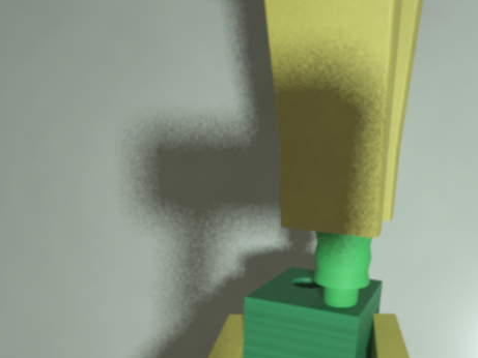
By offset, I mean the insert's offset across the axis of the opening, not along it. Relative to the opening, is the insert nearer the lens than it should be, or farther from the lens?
Nearer
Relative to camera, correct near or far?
Far
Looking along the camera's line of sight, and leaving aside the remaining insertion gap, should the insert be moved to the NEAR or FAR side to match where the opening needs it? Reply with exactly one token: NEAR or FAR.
FAR
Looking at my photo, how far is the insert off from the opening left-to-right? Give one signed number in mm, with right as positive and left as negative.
+10 mm
